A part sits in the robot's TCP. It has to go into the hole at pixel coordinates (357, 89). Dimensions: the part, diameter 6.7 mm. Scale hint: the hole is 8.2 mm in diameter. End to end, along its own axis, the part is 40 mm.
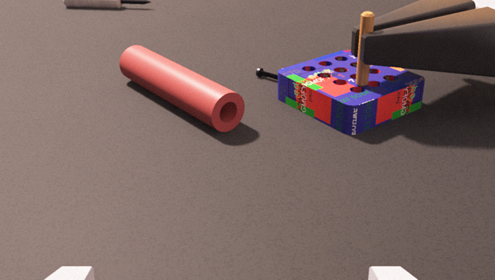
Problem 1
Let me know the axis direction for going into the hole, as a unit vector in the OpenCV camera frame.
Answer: [0.02, 0.88, 0.47]
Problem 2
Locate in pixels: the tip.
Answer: (361, 84)
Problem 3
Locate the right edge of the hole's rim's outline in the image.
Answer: (365, 90)
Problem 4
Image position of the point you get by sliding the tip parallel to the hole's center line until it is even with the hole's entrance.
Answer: (361, 85)
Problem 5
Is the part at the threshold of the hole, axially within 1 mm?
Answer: yes
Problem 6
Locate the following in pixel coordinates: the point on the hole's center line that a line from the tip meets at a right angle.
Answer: (357, 89)
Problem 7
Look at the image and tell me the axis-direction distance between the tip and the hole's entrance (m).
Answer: 0.0002 m
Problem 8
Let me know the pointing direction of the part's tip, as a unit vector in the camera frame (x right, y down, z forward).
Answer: [0.01, 0.87, 0.49]
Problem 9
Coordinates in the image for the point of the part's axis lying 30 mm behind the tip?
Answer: (366, 31)
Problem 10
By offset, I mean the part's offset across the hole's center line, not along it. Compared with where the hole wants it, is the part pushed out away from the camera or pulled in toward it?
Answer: Pushed out
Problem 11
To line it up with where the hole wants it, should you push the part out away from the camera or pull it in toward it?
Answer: Pull in
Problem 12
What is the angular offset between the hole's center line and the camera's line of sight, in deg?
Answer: 67 degrees
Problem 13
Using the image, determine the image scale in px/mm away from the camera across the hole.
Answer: 0.8
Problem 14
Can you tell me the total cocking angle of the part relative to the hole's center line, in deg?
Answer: 1 degree
